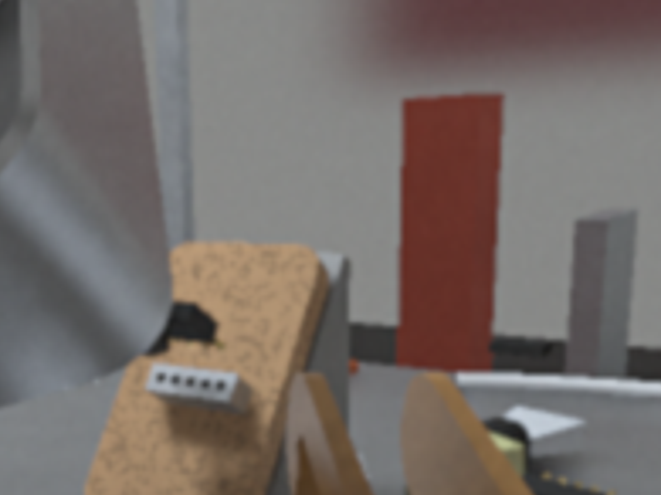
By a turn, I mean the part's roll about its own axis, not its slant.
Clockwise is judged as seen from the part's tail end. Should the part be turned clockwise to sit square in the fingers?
no

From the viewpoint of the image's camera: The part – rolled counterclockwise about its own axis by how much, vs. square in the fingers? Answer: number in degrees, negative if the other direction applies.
-29

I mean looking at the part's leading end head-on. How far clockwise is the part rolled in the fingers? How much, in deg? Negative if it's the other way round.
-29
